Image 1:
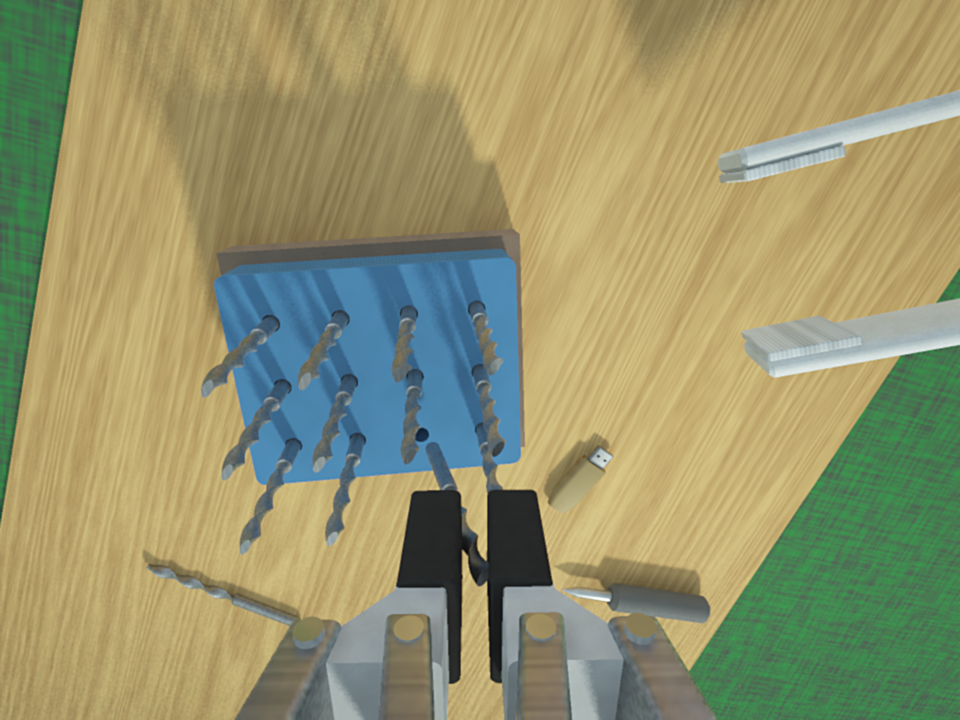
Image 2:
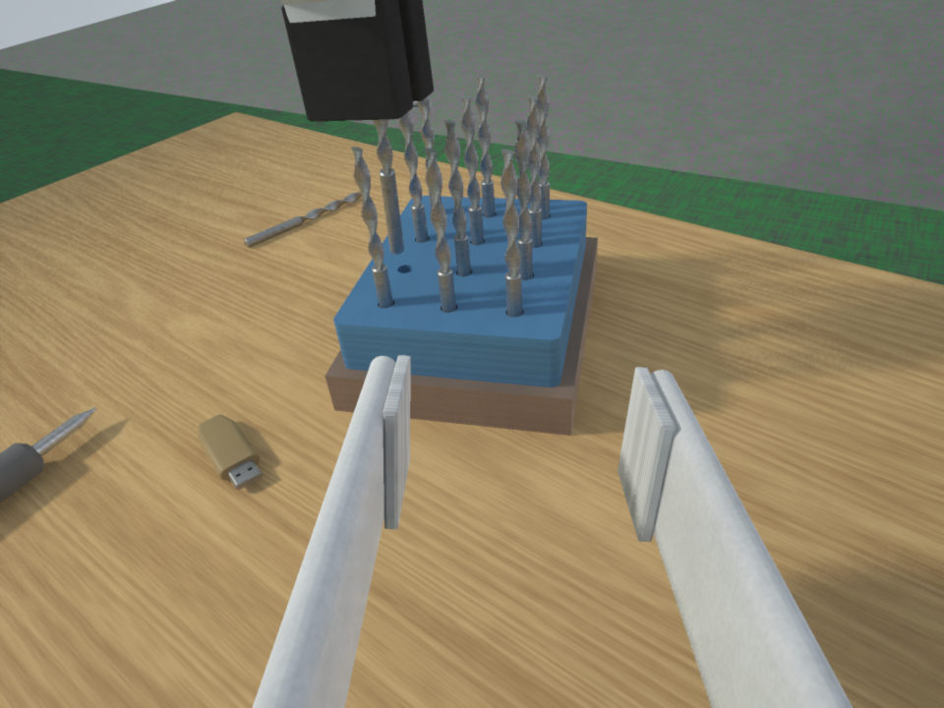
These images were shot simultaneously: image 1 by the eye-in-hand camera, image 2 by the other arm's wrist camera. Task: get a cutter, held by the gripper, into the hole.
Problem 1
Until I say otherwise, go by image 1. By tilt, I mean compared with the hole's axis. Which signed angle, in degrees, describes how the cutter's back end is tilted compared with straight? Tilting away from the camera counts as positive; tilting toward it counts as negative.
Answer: -6°

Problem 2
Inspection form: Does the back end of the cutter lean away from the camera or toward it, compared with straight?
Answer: The back end leans 6° toward the camera.

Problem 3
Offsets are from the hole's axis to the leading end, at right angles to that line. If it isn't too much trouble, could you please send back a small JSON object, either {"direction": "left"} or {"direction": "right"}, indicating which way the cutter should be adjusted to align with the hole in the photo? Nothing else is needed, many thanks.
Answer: {"direction": "left"}

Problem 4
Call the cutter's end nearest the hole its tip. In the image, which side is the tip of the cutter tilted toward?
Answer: Left

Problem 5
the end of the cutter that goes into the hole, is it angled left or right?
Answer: left

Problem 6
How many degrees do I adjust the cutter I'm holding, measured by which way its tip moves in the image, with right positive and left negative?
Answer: 9°
